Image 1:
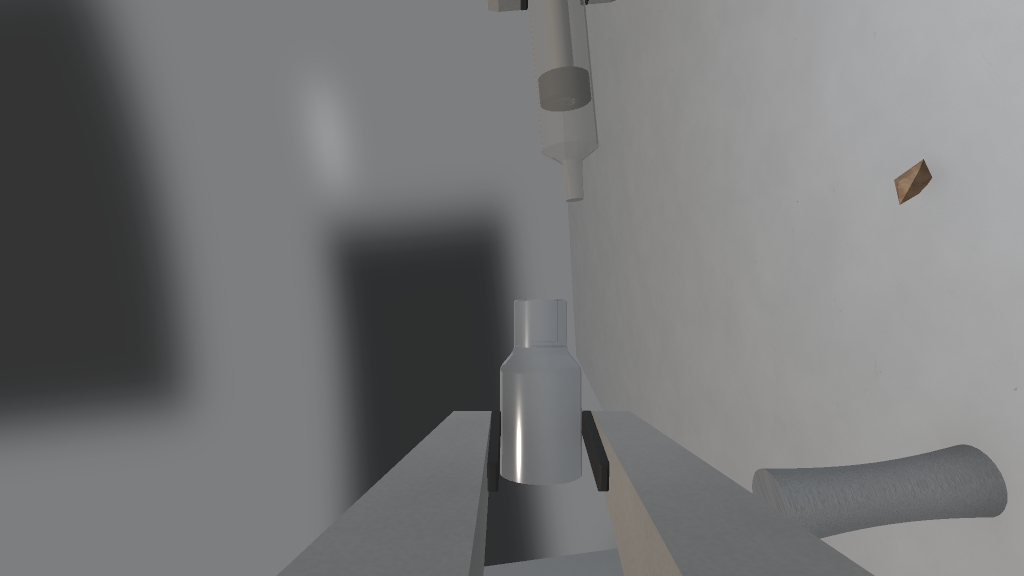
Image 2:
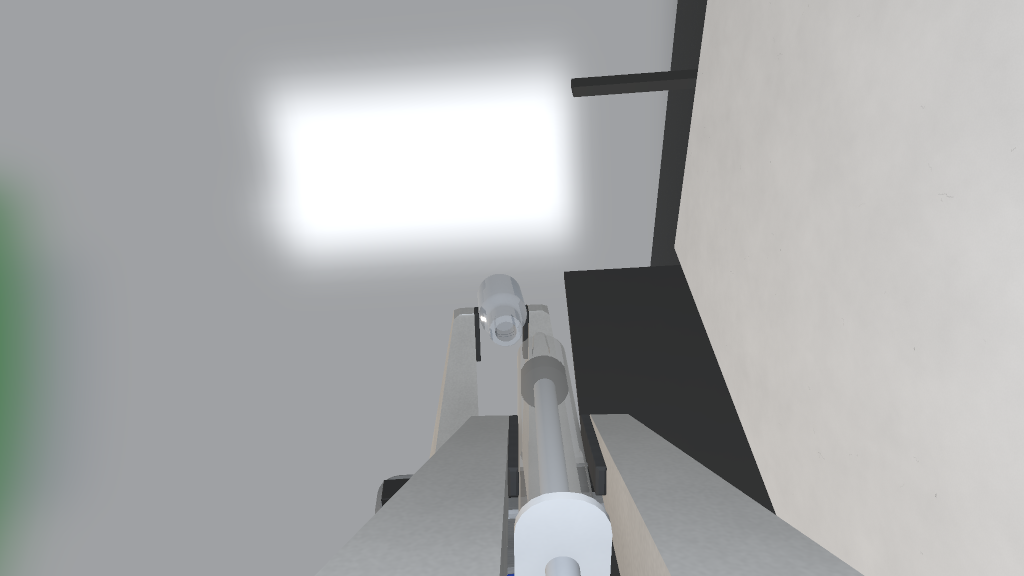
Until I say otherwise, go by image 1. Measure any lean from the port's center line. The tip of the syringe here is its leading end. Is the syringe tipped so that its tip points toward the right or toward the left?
Its tip points toward the right.
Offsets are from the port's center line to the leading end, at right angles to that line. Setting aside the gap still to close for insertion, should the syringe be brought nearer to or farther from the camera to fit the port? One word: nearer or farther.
nearer
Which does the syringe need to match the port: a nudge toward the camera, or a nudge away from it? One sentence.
It needs a nudge toward the camera.
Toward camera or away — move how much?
8.7 mm toward the camera.
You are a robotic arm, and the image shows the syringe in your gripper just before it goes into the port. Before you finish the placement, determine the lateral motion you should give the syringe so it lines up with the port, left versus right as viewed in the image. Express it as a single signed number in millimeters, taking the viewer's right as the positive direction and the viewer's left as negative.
-8.0 mm
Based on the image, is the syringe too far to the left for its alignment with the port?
No
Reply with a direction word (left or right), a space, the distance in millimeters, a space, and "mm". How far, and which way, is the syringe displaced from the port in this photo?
right 8.0 mm
